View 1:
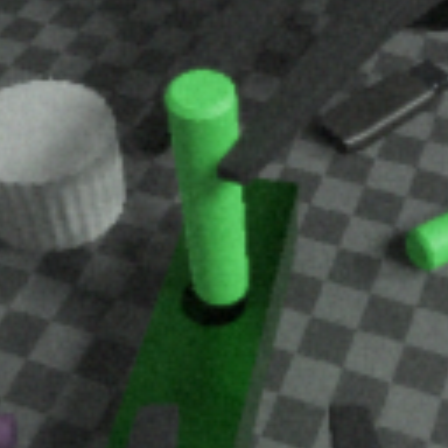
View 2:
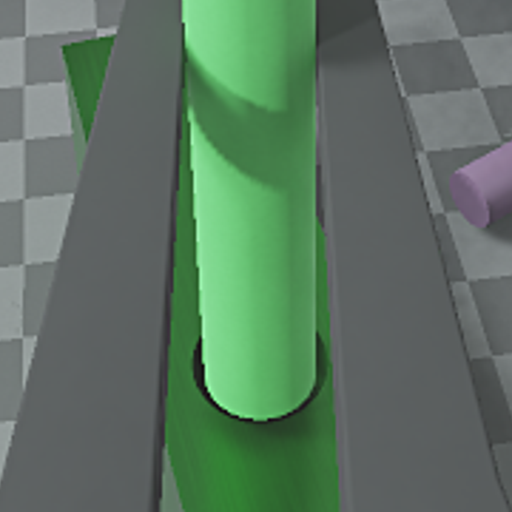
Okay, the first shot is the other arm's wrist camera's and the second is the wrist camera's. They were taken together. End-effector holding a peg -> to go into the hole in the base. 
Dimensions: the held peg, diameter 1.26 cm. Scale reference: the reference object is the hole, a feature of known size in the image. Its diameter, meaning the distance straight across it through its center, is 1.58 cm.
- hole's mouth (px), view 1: [214, 300]
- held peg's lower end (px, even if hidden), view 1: [221, 285]
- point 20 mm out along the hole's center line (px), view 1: [210, 244]
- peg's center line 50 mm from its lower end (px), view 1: [204, 132]
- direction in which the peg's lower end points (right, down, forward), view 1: [0.03, 0.56, 0.83]
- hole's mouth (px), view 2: [260, 361]
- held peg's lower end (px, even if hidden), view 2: [260, 378]
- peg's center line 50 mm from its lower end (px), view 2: [250, 25]
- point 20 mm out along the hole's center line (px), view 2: [256, 244]
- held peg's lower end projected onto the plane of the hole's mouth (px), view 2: [260, 387]
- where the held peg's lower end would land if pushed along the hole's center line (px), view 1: [221, 290]
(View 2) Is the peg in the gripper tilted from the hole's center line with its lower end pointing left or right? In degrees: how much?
0°
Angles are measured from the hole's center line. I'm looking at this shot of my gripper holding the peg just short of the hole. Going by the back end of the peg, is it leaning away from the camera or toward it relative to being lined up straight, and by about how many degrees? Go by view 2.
Away from the camera, 3°
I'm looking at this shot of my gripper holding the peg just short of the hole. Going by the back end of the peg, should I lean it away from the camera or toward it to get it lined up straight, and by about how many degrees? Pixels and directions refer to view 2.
Toward the camera, 3°
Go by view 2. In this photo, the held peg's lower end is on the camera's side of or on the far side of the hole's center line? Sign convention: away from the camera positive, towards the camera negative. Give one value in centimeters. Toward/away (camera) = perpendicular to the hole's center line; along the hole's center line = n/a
-0.35
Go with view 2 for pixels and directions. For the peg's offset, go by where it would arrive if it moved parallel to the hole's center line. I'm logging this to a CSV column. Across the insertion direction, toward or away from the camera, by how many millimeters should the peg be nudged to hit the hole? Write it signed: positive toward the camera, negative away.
-3.5
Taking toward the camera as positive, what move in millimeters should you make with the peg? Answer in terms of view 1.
3.0 mm
